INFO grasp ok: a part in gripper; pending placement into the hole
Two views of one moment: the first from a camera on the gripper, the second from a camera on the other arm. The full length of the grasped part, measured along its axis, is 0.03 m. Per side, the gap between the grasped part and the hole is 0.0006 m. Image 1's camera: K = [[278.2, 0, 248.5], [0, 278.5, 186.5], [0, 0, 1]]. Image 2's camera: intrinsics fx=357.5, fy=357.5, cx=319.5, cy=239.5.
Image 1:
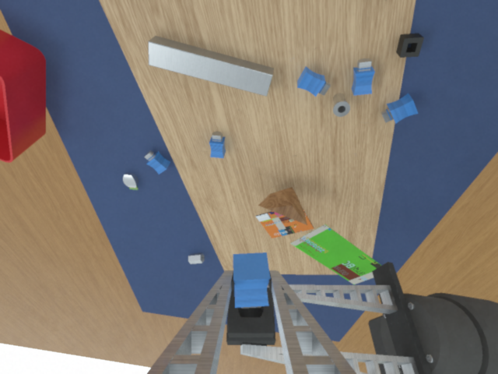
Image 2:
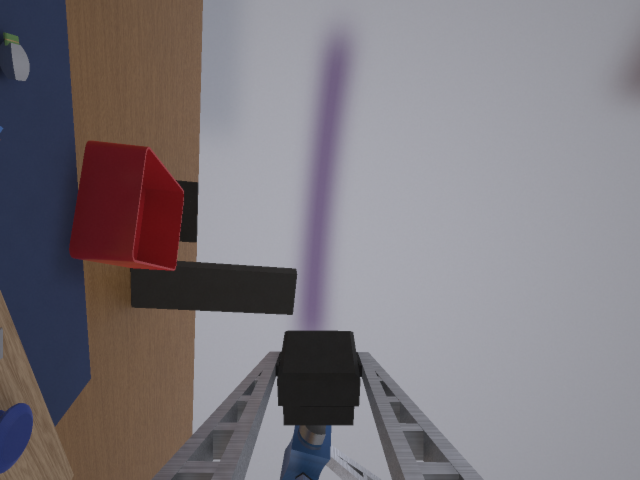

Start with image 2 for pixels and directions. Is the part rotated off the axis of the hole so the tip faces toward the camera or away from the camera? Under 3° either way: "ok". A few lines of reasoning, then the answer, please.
Tip at (317,421)
20 mm back along its center line: (305,455)
If it were straight, that would be at (317,457)
The difference has a component of 0.0 px away from the camera
At about 2.11 px/mm, that's 0.0 / 2.11 = 0.0 mm
Its tail end leans asin(0.0 / 20) = 0° that way
Answer: ok
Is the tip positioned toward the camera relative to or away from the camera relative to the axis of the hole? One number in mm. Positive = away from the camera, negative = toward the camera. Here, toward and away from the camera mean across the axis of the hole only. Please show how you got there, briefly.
Image 2: tip at (317,421), hole at (318,399)
Image 1: tip at (250,301), hole at (250,309)
Let g be the gap along the axis, d the offset away from image 2's camera, and s the offset to the right in image 2
s ≈ -0.3 mm
In image 2 it looks 8.2 mm out along the axis: 0.72 g - 0.7 d = 8.2
In image 1 it looks 0.0 mm across the axis (right is positive): -1.0 d = 0.0
Solving: g = 11.4 mm, d = 0.0 mm
Answer: 0.0
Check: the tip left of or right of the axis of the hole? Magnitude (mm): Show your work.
Tip at (317,421), hole at (318,399)
Gap along the axis ≈ 11.4 mm
Pushed straight in, it lands at (317,399)
Its miss has a component of 0.9 px left
Scale that way ≈ 2.49 px/mm
Offset = 0.9 / 2.49 = 0.4 mm
Answer: 0.4 mm left
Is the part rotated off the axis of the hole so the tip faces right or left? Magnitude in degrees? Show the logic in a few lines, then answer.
Tip at (317,421)
20 mm back along its center line: (305,455)
If it were straight, that would be at (317,457)
The difference has a component of 12.2 px left
At about 2.32 px/mm, that's 12.2 / 2.32 = 5.3 mm
Its tail end leans asin(5.3 / 20) = 15° that way, so its tip points right
Answer: 15° right
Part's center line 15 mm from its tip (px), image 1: (250,284)
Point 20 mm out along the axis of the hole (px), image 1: (250,297)
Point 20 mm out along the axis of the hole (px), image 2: (318,437)
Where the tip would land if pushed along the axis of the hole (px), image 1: (250,308)
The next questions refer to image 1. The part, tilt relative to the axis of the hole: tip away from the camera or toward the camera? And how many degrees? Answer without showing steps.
15° toward
